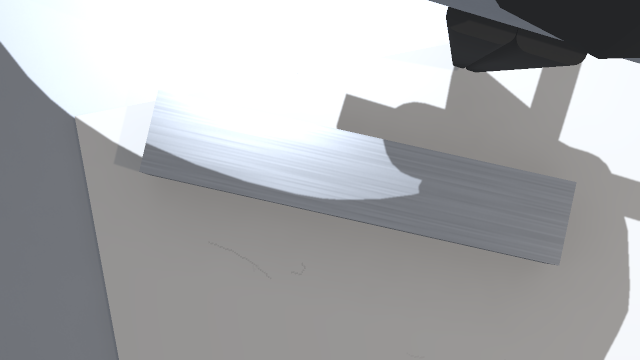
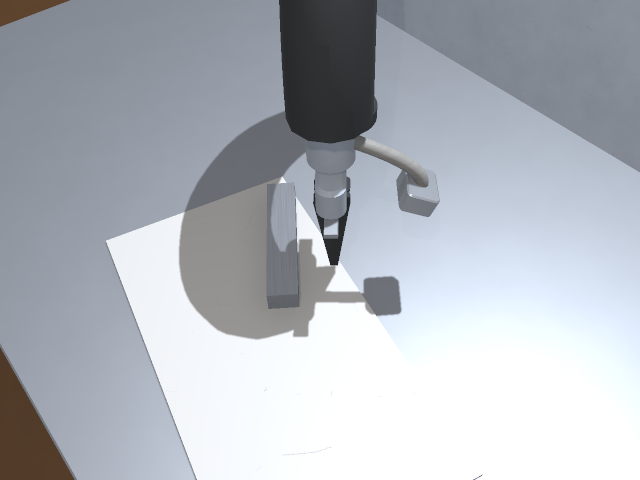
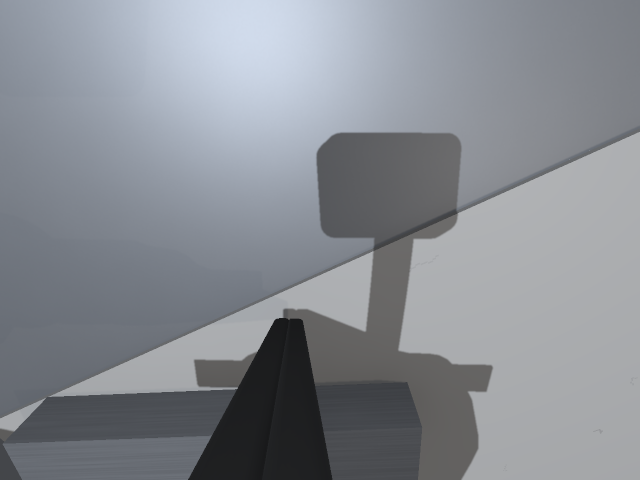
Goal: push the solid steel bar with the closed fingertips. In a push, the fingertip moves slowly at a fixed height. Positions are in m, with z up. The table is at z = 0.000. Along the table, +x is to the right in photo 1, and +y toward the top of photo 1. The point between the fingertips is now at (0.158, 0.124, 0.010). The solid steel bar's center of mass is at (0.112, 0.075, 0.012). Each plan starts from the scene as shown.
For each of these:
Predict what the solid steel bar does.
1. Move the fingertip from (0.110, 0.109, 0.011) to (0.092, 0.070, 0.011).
It slides, and turns counterclockwise by about 20° (seen from above).
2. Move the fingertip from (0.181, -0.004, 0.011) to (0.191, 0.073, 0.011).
It slides, and turns counterclockwise by about 20° (seen from above).
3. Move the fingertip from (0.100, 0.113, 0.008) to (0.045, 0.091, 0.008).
It slides, and turns counterclockwise by about 10° (seen from above).
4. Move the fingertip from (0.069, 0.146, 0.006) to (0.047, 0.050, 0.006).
It slides, and turns counterclockwise by about 35° (seen from above).
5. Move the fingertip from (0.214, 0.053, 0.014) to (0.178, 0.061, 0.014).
It slides along with almost no turn.
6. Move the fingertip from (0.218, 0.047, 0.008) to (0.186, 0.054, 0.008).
It slides along with almost no turn.
